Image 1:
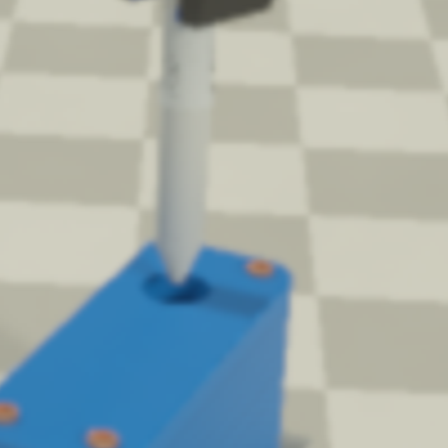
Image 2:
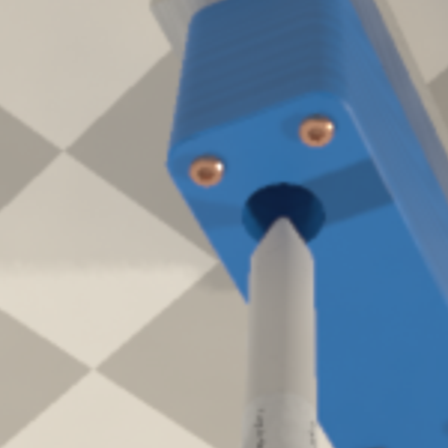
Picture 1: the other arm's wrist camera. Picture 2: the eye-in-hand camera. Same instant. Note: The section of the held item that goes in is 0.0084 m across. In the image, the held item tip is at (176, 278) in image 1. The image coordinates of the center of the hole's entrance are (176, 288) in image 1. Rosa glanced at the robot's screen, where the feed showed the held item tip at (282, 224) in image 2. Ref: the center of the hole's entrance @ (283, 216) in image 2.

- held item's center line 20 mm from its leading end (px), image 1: (182, 169)
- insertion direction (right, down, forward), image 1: [-0.04, 0.90, 0.44]
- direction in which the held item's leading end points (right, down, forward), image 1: [-0.03, 0.90, 0.44]
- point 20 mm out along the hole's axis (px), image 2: (281, 325)
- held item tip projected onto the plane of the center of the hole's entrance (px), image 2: (282, 216)
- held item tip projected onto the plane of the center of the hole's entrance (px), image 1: (176, 287)
